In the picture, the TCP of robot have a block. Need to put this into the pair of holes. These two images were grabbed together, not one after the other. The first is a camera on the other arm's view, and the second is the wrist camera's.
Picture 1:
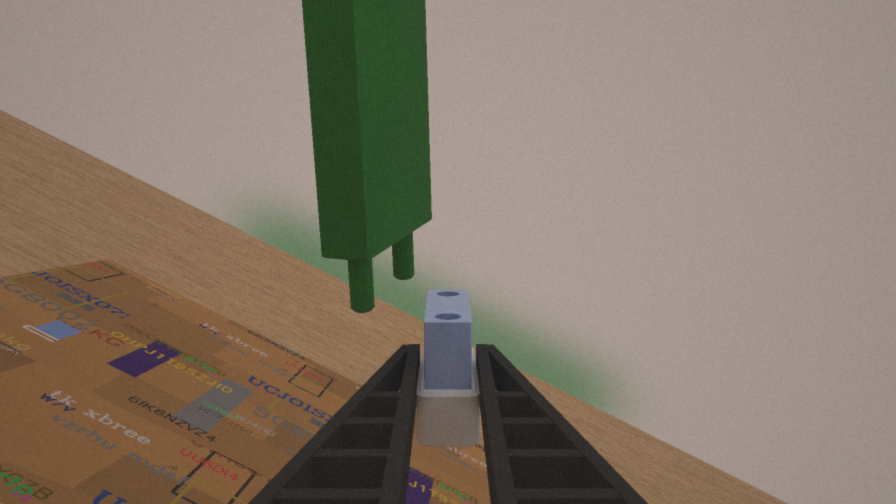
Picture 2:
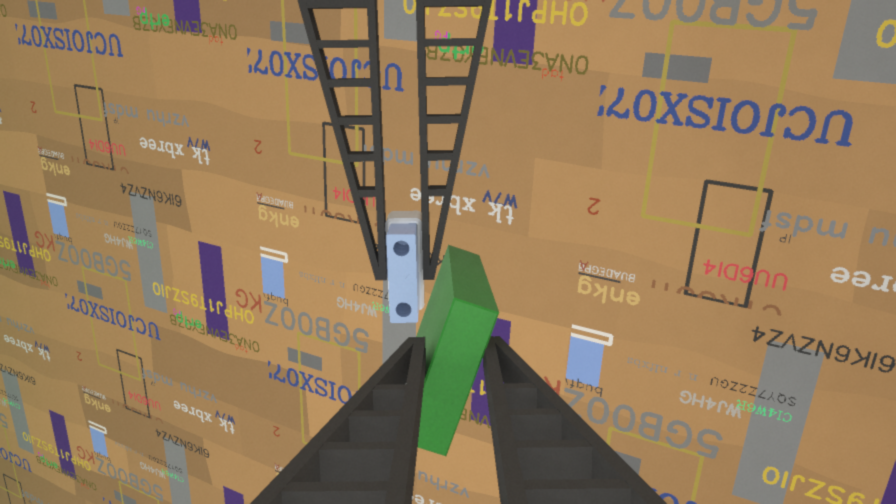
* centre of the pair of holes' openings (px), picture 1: (448, 304)
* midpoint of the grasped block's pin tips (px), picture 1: (384, 292)
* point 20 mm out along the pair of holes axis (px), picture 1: (448, 206)
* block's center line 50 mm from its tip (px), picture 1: (371, 42)
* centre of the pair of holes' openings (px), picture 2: (402, 279)
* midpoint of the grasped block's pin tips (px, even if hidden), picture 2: (445, 291)
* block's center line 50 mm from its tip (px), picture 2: (447, 339)
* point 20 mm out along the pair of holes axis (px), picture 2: (397, 303)
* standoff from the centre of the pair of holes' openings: 1.7 mm
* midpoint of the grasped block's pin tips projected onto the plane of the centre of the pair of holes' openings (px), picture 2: (445, 289)
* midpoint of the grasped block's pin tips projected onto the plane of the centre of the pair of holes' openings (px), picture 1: (384, 300)
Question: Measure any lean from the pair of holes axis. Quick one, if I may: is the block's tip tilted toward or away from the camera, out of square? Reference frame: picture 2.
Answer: Away
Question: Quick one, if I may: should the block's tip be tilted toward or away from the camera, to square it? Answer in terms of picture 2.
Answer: Toward
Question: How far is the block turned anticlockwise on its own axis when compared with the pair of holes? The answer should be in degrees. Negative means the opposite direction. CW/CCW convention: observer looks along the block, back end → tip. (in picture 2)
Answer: -20
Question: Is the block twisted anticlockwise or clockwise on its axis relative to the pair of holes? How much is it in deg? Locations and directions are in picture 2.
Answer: clockwise, 20°
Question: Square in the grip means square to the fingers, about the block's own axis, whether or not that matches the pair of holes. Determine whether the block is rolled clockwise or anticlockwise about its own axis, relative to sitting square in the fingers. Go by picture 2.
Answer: clockwise
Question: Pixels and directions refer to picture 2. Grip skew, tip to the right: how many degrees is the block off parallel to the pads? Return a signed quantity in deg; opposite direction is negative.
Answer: -1
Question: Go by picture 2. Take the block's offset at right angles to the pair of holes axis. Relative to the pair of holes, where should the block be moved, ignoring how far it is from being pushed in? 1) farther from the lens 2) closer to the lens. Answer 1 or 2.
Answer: 2
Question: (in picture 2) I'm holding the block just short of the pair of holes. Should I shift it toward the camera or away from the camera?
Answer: I should shift it toward the camera.
